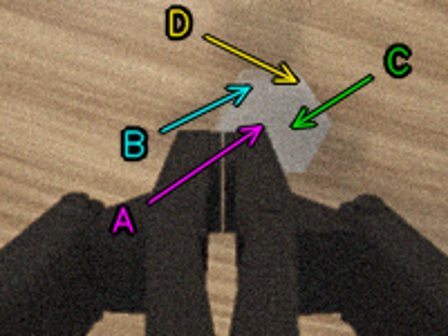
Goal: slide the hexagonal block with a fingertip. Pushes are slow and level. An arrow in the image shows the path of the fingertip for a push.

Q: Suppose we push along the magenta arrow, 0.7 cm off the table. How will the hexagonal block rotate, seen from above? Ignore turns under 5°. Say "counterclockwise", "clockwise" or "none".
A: none
